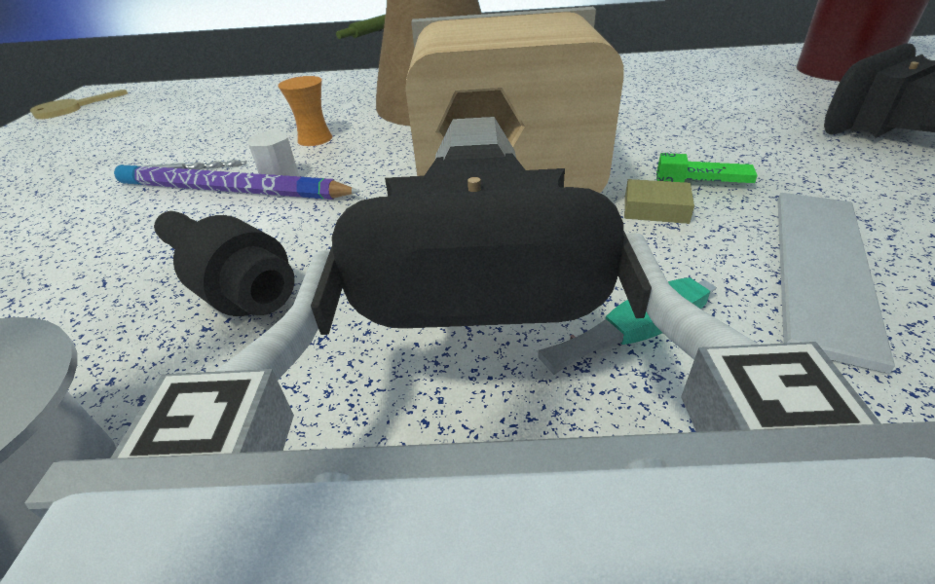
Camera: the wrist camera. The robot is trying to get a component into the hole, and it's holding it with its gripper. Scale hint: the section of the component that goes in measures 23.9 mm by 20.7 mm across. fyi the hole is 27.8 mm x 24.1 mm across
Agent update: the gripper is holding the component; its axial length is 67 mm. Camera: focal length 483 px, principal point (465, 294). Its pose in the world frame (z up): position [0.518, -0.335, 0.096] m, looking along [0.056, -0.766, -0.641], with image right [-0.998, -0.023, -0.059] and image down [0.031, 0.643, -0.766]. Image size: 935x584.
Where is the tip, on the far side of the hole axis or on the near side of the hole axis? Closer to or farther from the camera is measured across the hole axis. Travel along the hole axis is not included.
Near side

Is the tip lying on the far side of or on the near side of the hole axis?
Near side

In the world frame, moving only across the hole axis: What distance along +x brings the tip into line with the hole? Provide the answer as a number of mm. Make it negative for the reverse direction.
-2

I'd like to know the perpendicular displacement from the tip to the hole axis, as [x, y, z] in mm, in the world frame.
[-2.2, -0.1, -0.8]

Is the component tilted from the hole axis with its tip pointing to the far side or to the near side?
Far side

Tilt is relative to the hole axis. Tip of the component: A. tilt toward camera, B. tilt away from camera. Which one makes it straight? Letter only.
A

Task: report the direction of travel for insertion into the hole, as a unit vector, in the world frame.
[0.04, -1.00, 0.00]

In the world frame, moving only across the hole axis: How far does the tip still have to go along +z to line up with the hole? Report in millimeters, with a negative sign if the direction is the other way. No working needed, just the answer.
-1

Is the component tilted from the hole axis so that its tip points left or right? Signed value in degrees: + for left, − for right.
-1
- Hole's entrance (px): (480, 129)
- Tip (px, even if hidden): (475, 151)
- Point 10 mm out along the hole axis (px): (481, 141)
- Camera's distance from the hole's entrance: 17.1 cm
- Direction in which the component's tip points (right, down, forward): [0.01, -0.62, 0.79]
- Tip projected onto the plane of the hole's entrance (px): (473, 127)
